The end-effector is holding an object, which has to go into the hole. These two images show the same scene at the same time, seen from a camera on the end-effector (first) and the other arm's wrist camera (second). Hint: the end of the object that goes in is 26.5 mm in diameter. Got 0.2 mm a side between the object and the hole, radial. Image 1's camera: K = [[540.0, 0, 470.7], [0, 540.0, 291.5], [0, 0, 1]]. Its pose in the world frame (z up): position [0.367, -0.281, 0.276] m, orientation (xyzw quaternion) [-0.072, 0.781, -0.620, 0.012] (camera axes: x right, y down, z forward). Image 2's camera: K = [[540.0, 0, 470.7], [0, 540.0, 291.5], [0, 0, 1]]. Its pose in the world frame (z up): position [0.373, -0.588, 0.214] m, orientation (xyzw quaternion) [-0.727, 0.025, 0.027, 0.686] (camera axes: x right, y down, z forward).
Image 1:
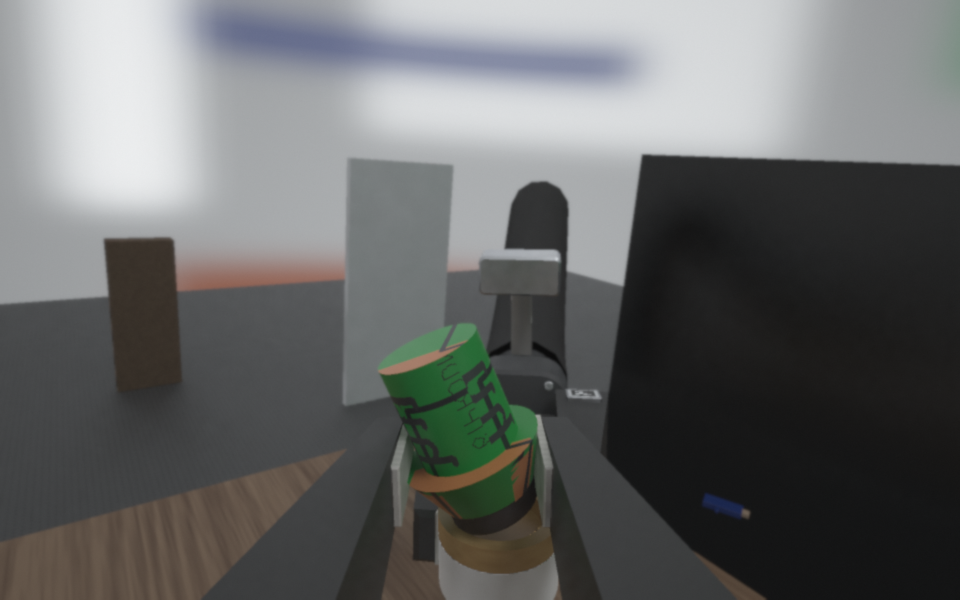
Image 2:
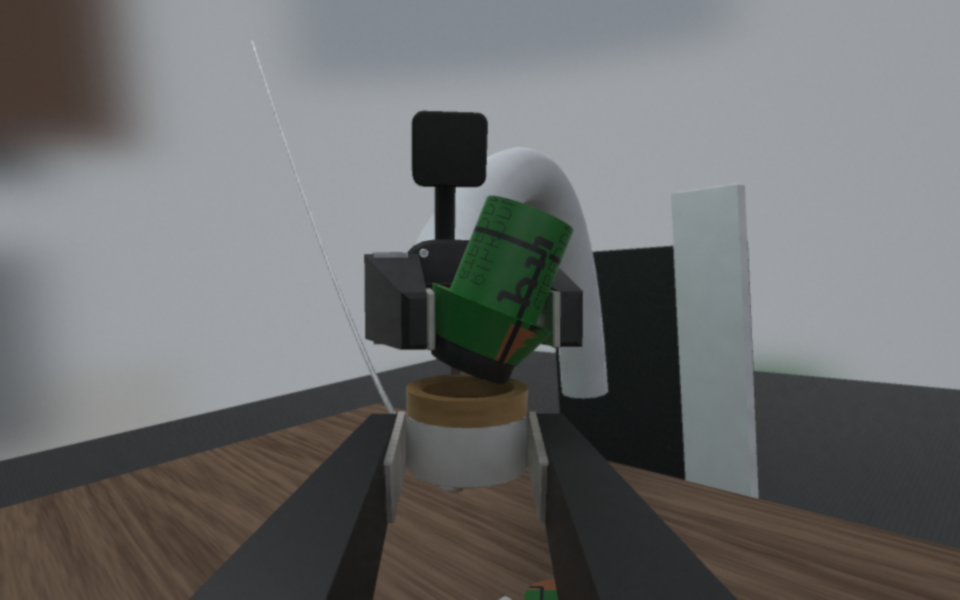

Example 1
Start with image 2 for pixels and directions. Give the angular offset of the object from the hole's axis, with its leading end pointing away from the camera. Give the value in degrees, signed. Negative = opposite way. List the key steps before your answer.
If it were straight, the object would be seen about 79° from end-on
It's seen about 82° from end-on
Its rear end leans 82 - 79 = 3° farther from the camera, so its leading end points closer to the camera
So: -3

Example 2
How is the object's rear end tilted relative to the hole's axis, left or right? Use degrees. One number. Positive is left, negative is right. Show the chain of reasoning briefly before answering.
Leading end at [468, 367]
50 mm back along its center line: [528, 218]
If it were straight, that would be at [468, 206]
The difference has a component of 60.2 px right
At about 3.23 px/mm, that's 60.2 / 3.23 = 18.6 mm
Its rear end leans asin(18.6 / 50) = 22° that way, so its leading end points left
So: -22

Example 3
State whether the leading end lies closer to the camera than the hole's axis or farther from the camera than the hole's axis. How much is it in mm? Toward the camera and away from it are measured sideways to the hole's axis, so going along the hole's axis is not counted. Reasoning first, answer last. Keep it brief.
Image 2: leading end at [468, 367], hole at [467, 386]
Image 1: leading end at [496, 503], hole at [498, 508]
Let g be the gap along the axis, d the offset away from image 2's camera, and s the offset to the right in image 2
s ≈ 0.4 mm
In image 2 it looks 5.8 mm out along the axis: 0.97 g + 0.22 d = 5.8
In image 1 it looks 1.3 mm out along the axis: 0.82 g - 0.57 d + 0.04 s = 1.3
Solving: g = 4.9 mm, d = 4.8 mm
So: 4.8 mm farther

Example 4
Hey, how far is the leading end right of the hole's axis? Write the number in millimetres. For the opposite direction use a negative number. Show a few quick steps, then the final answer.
Leading end at [468, 367], hole at [467, 386]
Gap along the axis ≈ 4.8 mm
Pushed straight in, it lands at [468, 382]
Its miss has a component of 1.2 px right
Scale that way ≈ 3.24 px/mm
Offset = 1.2 / 3.24 = 0.4 mm
So: 0.4
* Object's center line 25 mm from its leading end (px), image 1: [464, 430]
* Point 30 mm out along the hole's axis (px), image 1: [499, 416]
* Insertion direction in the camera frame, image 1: [0.00, 0.97, 0.23]
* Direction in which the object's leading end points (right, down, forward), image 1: [0.38, 0.90, 0.20]
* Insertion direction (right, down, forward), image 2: [0.00, 1.00, 0.05]
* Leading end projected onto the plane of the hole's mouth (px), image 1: [496, 518]

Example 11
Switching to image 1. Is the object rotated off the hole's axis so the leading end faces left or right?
Right

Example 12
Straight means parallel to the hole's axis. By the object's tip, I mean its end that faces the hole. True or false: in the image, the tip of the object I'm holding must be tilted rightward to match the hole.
False
